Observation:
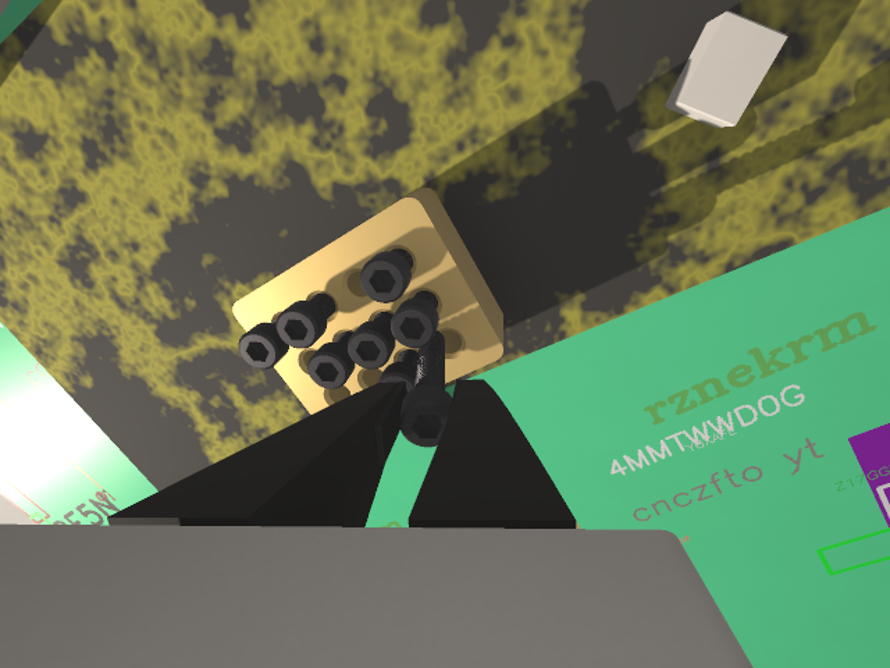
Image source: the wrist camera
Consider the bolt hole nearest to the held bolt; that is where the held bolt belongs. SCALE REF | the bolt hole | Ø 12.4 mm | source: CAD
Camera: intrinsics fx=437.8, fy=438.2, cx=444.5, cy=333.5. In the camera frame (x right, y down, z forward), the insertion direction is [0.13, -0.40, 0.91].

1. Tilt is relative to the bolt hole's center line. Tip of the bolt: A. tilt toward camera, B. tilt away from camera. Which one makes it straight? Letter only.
A
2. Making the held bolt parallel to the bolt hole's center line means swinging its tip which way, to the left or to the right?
Right
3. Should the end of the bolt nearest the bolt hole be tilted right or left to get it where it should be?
right
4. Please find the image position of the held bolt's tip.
[432, 340]
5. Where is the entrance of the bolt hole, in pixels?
[448, 343]
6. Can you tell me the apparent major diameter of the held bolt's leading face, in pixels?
24
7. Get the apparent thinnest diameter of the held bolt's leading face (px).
22
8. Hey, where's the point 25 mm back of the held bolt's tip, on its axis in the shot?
[431, 365]
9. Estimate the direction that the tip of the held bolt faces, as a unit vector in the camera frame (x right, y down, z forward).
[0.00, -0.40, 0.92]
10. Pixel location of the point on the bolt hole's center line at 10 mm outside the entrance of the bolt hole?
[445, 353]
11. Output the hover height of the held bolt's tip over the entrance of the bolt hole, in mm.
2.1
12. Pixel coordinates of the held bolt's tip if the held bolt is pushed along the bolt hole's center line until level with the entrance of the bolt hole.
[433, 338]
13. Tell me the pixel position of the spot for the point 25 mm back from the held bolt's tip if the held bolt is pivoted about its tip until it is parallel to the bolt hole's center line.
[423, 365]
